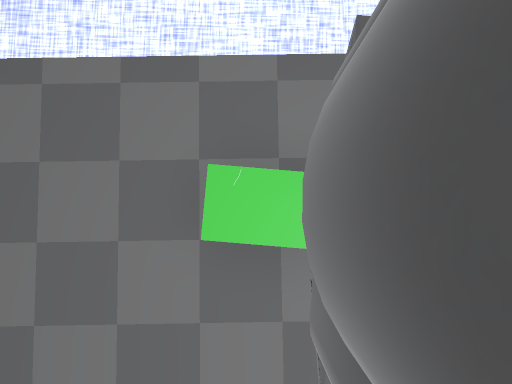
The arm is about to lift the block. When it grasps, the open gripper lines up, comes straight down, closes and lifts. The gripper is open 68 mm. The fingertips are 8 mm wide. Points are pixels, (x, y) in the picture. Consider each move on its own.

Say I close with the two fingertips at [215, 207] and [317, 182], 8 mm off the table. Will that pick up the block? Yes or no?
No

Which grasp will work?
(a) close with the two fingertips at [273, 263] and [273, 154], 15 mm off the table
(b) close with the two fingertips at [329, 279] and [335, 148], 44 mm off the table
(a)

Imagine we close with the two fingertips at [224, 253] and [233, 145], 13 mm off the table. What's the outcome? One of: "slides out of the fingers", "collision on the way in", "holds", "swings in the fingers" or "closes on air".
holds

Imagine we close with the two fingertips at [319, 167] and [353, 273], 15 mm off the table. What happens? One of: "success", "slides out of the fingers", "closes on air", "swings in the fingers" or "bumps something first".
slides out of the fingers

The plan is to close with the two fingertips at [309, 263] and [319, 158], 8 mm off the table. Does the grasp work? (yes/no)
yes

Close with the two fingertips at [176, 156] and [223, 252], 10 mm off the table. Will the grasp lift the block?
No

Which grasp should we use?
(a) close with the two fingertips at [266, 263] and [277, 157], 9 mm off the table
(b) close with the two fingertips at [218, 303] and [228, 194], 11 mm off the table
(a)
